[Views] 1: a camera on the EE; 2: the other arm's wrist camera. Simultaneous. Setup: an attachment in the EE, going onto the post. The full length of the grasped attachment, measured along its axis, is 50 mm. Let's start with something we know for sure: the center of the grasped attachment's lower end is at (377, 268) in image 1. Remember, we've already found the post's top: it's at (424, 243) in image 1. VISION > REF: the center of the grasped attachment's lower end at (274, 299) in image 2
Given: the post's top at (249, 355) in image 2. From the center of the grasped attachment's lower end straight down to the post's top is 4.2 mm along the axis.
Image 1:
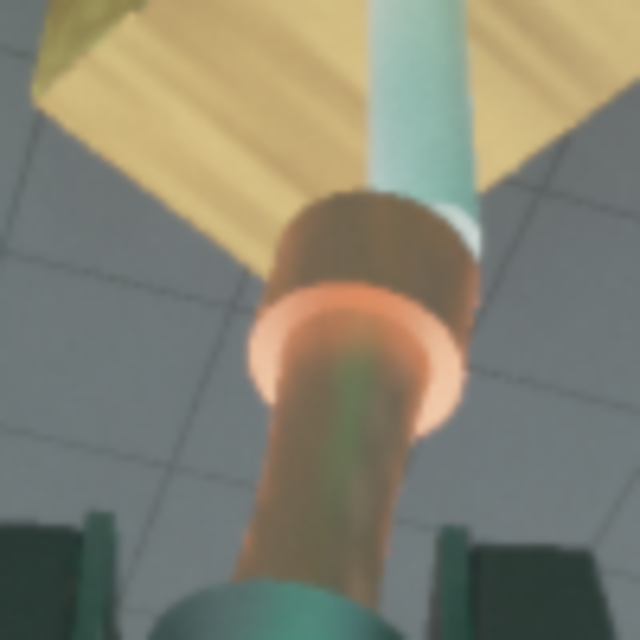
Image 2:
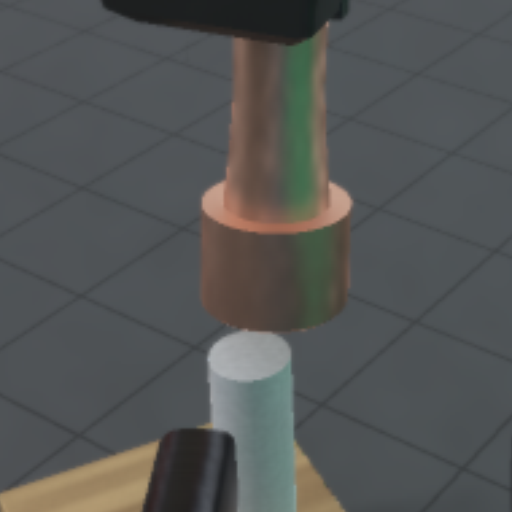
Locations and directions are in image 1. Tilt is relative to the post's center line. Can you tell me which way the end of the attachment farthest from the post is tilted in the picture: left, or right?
Left

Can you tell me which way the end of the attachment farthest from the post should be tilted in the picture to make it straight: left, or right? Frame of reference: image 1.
Right

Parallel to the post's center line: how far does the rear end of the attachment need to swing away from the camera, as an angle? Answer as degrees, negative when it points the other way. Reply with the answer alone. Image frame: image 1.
0

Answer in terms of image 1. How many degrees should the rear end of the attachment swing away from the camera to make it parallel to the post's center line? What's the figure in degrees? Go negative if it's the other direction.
0

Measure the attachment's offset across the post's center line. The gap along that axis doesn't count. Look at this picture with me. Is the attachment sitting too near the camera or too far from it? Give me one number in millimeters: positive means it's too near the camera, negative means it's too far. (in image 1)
+1.5 mm

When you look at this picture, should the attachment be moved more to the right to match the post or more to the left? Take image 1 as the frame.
right
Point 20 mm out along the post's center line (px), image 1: (429, 455)
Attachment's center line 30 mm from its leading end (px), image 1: (301, 612)
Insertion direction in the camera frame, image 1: [0.04, -0.74, 0.67]
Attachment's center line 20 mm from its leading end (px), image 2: (279, 91)
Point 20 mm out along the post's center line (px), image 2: (239, 162)
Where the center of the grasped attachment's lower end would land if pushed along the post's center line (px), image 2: (276, 337)
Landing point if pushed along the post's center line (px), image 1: (377, 227)
